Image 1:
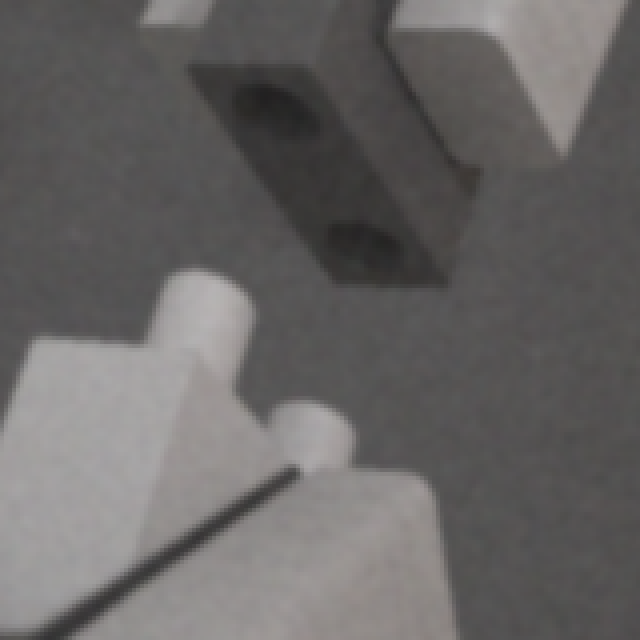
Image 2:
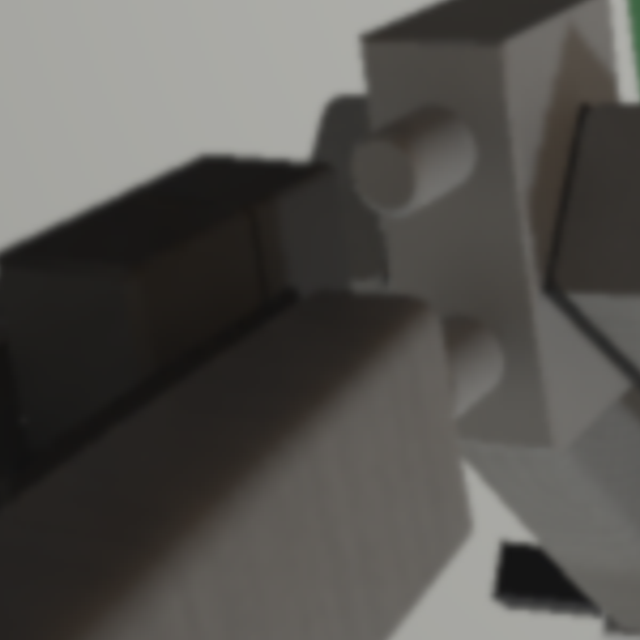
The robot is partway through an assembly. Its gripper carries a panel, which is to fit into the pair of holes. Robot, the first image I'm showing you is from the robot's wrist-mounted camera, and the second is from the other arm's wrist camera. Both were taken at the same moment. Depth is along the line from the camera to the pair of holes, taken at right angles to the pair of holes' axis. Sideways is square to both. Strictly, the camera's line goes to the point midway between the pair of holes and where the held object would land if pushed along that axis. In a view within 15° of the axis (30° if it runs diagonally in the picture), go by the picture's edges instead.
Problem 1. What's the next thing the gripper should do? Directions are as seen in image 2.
It's lined up and straight, so slide it straight in.
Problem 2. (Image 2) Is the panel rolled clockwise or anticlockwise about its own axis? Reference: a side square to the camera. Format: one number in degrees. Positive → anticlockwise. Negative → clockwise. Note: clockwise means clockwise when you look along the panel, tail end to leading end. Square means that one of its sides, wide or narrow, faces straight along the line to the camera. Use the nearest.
+32
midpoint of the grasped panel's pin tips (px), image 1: (266, 359)
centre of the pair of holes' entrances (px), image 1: (322, 183)
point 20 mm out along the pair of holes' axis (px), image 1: (248, 412)
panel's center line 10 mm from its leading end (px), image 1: (229, 481)
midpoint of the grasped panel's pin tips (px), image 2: (399, 286)
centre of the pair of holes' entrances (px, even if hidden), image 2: (295, 356)
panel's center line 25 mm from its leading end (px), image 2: (538, 193)
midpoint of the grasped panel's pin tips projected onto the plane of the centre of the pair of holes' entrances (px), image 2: (295, 356)
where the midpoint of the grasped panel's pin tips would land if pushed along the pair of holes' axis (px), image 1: (322, 184)
